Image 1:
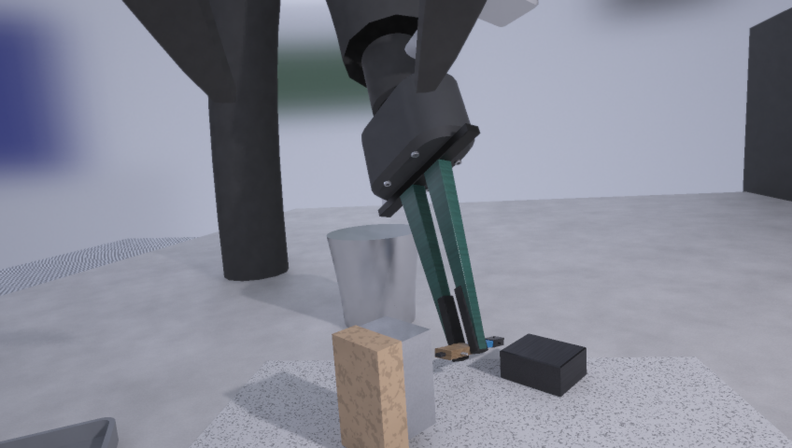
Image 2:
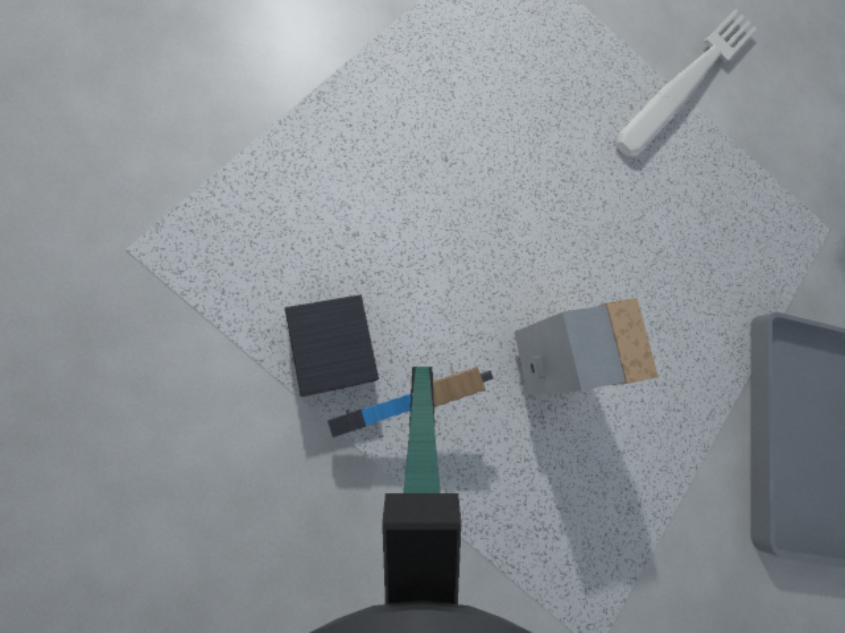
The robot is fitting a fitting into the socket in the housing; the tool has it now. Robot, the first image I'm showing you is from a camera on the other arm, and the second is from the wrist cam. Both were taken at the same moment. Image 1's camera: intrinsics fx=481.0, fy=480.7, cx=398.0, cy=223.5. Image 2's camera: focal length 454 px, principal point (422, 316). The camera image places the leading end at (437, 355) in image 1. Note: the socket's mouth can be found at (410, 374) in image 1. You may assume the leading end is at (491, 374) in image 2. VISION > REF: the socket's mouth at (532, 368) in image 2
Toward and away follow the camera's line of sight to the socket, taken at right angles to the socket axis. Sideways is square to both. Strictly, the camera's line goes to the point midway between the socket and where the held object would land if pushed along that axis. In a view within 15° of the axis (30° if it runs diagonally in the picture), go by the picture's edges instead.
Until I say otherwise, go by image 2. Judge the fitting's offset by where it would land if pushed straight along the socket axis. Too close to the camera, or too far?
Too close.
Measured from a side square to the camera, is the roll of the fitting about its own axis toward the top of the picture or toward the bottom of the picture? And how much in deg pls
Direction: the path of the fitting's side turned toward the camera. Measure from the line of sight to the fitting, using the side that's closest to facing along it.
Can't tell exactly from this view: somewhere between 4° up and 60° down. A closer look or another angle would help.
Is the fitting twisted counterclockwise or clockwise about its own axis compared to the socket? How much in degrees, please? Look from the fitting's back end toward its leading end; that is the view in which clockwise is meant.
Hard to tell from this view: somewhere between 24° clockwise and 9° counterclockwise. A closer look or another angle would help.
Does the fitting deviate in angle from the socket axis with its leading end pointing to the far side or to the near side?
Near side
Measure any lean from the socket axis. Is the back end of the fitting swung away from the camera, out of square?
Yes
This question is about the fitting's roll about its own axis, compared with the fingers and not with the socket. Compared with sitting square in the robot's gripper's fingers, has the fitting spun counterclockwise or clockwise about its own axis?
Counterclockwise
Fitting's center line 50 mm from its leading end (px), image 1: (485, 343)
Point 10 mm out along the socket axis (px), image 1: (424, 366)
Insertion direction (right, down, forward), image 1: [-0.72, 0.15, -0.67]
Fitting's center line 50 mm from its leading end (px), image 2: (373, 414)
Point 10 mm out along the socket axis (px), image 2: (510, 372)
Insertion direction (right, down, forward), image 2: [0.96, -0.14, 0.24]
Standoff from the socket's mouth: 19 mm
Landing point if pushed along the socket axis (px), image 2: (535, 366)
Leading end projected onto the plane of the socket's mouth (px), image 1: (411, 368)
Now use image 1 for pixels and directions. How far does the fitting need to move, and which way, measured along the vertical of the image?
2 mm toward the bottom
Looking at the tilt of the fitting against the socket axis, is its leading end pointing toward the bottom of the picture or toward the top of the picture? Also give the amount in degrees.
Up, 7°
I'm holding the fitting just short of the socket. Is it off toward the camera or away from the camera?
It's off toward the camera.
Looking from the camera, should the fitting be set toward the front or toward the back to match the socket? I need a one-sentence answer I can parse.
It should be set toward the back.
